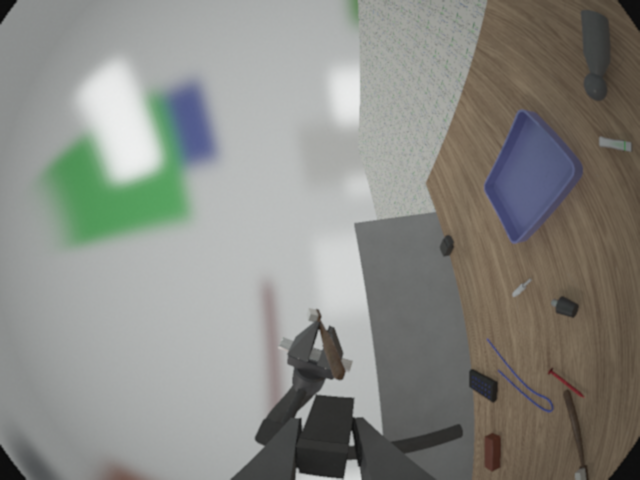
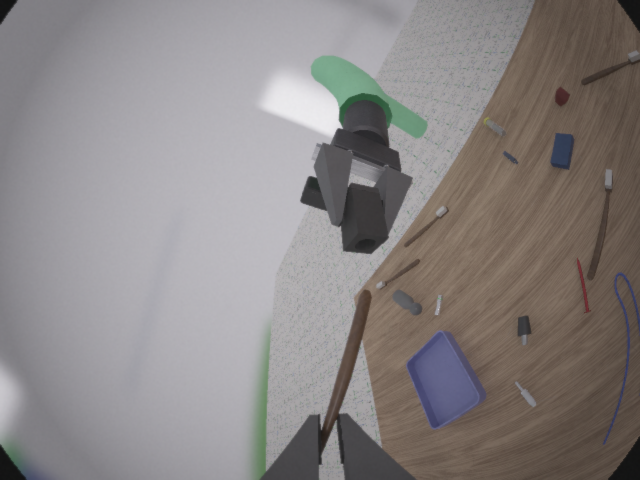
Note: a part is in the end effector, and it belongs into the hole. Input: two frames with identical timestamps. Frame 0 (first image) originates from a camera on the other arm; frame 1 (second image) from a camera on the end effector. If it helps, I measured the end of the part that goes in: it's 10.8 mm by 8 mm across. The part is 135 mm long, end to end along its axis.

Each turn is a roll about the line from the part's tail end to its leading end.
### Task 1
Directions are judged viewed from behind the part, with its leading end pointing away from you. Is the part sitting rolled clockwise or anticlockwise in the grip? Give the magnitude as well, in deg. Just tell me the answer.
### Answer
Clockwise, 1 degree
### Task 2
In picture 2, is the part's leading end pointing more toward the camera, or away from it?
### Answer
Away
